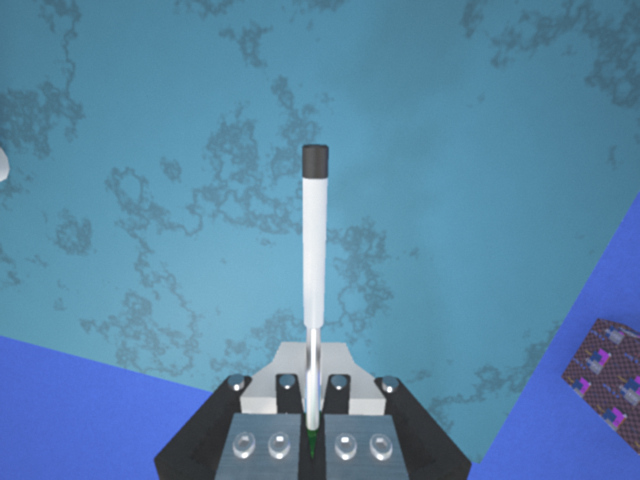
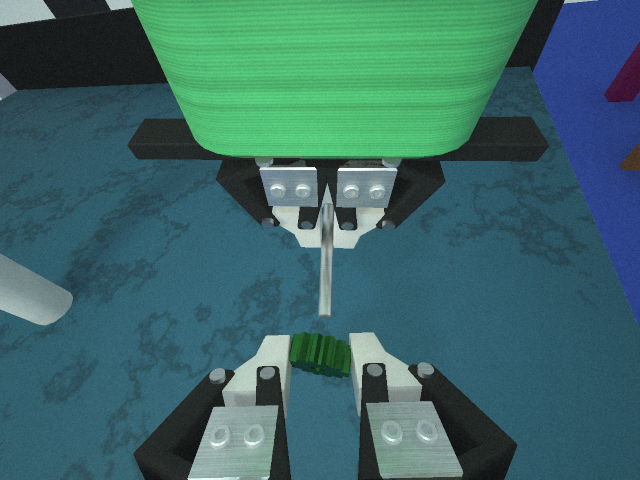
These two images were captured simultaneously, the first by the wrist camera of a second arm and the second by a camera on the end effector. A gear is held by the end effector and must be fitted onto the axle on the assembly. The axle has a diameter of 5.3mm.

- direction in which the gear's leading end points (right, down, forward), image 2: [0.20, -0.81, 0.55]
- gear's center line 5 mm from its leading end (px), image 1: (309,438)

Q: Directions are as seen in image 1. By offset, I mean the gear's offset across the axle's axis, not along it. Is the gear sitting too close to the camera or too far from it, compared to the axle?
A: Too far
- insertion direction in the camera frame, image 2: [0.06, -0.86, 0.50]
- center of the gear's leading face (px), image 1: (311,430)
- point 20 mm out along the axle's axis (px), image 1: (312,453)
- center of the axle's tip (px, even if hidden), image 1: (312,424)
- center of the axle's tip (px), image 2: (324,317)
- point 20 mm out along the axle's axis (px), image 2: (322,375)
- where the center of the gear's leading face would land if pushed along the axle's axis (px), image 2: (323,319)
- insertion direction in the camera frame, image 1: [0.01, -0.92, -0.40]

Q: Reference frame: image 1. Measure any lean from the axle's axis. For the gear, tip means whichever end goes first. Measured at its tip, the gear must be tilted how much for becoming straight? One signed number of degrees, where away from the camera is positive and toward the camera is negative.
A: -4.3°

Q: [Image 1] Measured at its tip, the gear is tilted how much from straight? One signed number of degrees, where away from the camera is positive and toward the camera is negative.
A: +4.3°
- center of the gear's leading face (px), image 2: (322,342)
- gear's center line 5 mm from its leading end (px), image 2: (319,356)

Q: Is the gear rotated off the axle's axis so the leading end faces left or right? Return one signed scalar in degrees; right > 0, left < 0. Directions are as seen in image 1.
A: 8.0
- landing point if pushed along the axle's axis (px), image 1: (311,417)

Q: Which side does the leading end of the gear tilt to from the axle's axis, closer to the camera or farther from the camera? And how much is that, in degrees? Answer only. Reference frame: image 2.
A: farther, 4.2°
